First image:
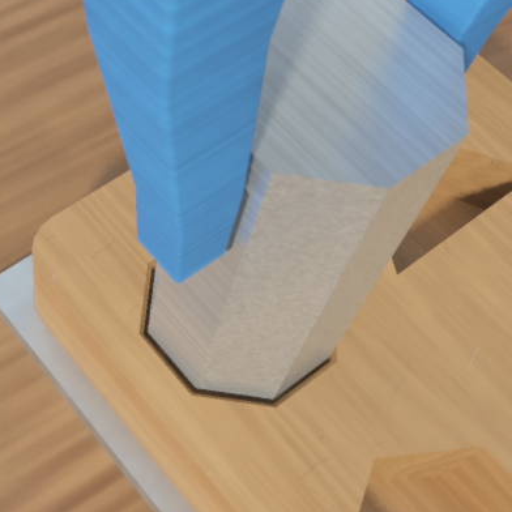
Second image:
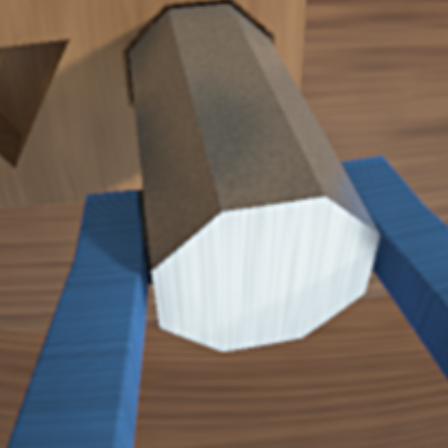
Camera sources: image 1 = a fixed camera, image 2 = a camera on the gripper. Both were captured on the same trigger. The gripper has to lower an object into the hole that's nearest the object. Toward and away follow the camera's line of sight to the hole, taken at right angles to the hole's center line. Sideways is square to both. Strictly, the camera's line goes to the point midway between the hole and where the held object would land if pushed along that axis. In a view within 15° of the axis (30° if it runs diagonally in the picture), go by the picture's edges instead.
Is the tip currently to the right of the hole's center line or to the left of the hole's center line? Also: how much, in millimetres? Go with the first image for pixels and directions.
0 mm
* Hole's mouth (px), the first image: [240, 311]
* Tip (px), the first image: [240, 311]
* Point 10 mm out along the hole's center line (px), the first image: [249, 288]
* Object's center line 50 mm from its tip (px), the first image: [294, 172]
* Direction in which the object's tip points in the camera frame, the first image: [-0.04, 0.47, 0.88]
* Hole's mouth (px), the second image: [201, 70]
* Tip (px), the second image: [201, 70]
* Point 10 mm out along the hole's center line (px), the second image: [206, 89]
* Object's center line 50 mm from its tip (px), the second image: [239, 192]
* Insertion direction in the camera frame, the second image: [-0.13, -0.51, 0.85]
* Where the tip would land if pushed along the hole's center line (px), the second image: [201, 70]
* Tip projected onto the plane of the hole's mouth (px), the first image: [240, 311]
